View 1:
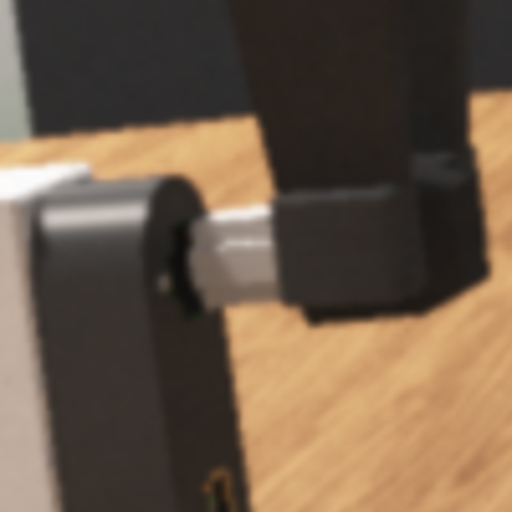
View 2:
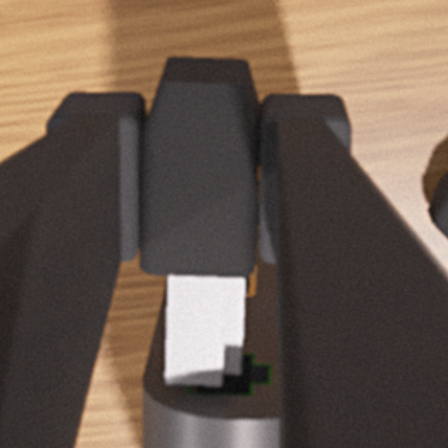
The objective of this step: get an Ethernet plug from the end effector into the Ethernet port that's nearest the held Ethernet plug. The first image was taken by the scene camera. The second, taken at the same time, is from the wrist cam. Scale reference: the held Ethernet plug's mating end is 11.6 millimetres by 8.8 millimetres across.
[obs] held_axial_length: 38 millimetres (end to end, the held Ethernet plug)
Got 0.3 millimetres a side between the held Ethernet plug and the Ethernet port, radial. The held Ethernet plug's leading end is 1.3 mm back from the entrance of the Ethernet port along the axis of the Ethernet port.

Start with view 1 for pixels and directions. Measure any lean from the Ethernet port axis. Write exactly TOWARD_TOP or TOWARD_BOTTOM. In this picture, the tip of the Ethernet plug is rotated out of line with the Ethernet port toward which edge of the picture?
TOWARD_BOTTOM

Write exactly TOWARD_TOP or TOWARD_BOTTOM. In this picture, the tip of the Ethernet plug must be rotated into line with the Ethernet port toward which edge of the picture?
TOWARD_TOP

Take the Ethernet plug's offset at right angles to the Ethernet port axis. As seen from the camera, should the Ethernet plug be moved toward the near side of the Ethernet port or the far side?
near

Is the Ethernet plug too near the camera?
No

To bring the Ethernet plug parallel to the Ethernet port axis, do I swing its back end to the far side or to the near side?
Far side

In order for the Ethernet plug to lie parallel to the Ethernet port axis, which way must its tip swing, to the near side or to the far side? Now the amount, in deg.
Near side, 1.6°
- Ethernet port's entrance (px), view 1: (188, 270)
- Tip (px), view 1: (206, 261)
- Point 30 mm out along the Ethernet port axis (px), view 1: (401, 255)
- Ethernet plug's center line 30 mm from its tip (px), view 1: (415, 239)
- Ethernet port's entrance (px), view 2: (222, 373)
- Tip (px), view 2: (196, 364)
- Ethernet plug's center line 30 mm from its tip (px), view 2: (203, 132)
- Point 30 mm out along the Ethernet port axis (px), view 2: (225, 140)
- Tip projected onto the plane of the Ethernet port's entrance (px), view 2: (196, 374)
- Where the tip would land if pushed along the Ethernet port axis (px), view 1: (198, 261)
